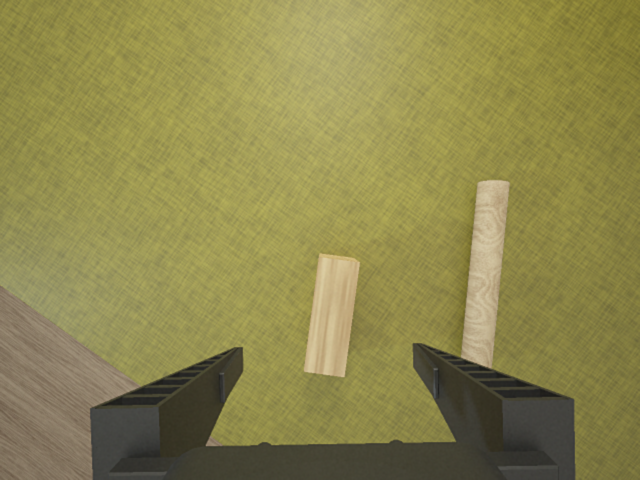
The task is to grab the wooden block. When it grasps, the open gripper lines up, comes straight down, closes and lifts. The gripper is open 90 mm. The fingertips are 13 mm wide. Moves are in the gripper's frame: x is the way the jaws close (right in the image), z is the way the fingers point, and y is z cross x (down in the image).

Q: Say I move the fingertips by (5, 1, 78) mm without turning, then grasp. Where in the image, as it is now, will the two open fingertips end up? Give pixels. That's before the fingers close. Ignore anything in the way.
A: (276, 318) and (389, 315)

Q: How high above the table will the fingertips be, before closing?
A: 56 mm

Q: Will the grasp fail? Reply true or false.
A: true
